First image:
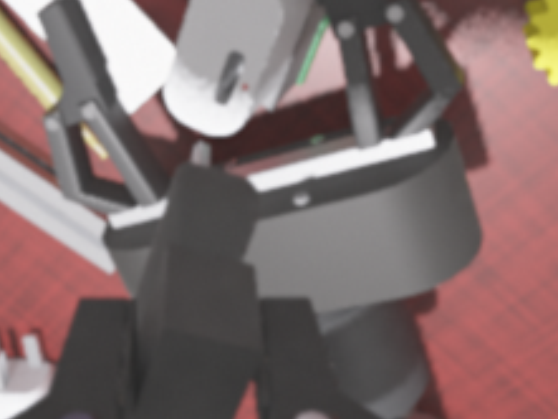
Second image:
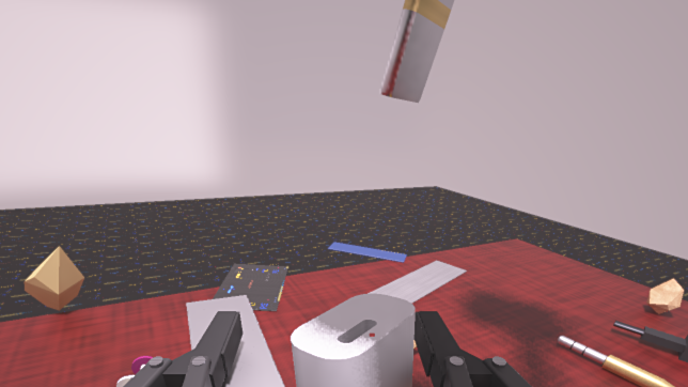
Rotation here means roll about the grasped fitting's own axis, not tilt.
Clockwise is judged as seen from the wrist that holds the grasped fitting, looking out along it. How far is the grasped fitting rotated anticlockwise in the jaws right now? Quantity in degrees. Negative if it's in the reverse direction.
-17
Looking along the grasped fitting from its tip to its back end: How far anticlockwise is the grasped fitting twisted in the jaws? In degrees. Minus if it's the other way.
17
